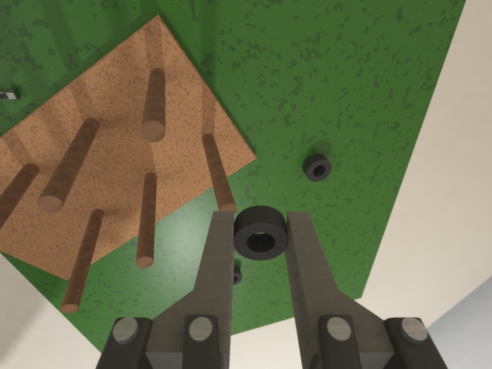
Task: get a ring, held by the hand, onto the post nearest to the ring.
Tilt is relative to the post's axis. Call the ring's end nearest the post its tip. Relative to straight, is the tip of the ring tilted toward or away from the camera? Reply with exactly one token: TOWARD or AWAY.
AWAY
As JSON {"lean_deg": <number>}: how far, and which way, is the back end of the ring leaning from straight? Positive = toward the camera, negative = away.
{"lean_deg": 4}
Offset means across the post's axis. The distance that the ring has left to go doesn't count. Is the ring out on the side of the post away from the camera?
No
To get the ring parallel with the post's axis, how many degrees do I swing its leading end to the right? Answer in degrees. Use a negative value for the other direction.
-13
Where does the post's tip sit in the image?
[228, 210]
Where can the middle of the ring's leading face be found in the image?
[259, 224]
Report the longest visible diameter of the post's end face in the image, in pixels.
18
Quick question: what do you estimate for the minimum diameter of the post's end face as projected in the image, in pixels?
13
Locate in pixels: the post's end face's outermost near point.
[225, 204]
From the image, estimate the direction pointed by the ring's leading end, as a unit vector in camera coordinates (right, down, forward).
[0.00, -0.59, 0.81]
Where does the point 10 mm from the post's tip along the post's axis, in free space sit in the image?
[233, 229]
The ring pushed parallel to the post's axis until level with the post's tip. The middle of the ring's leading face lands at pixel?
[250, 200]
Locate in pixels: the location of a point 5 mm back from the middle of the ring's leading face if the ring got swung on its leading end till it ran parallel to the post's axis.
[263, 234]
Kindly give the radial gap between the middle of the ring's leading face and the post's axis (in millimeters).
9.3
